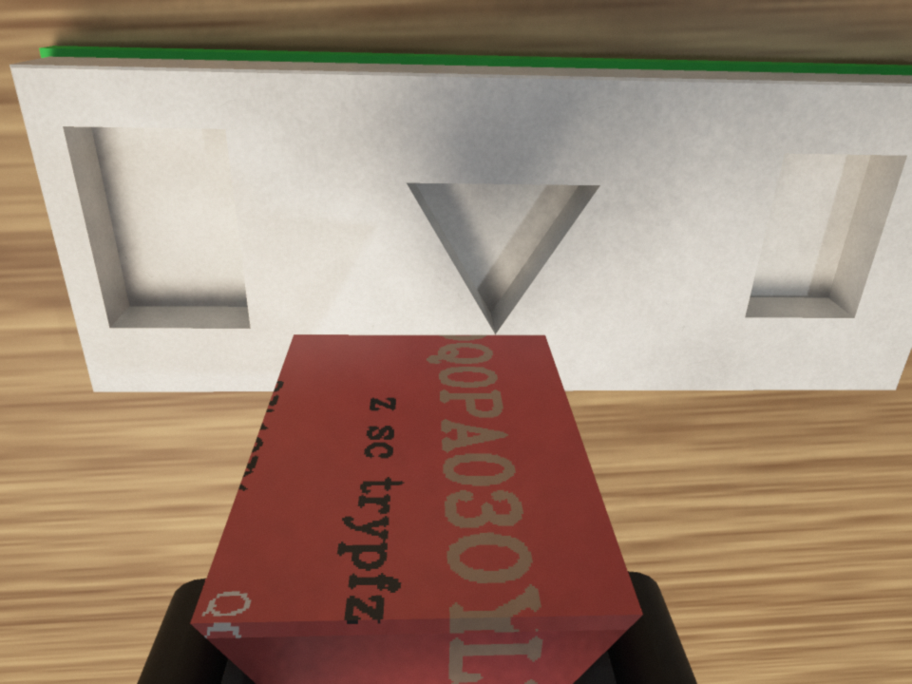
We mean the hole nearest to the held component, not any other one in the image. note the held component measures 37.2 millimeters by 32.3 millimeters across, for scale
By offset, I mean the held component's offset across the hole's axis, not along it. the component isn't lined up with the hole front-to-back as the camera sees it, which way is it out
back, away from the camera

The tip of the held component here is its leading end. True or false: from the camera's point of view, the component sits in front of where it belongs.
False

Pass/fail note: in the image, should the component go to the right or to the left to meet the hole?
To the right
